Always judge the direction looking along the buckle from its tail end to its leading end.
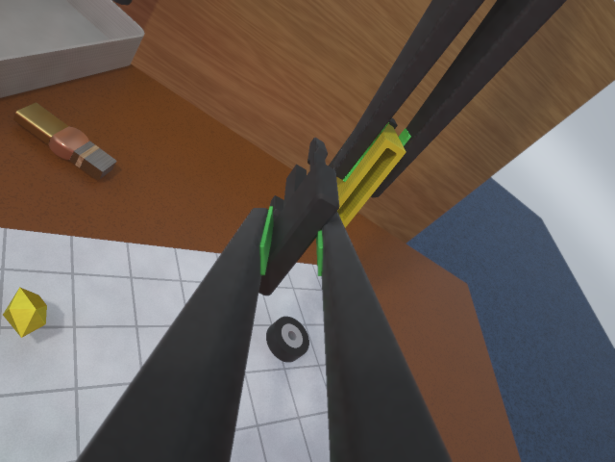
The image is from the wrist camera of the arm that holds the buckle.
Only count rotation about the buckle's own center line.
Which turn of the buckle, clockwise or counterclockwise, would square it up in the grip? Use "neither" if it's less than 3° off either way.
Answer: counterclockwise
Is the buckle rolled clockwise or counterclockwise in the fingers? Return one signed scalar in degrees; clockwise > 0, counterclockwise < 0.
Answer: 32
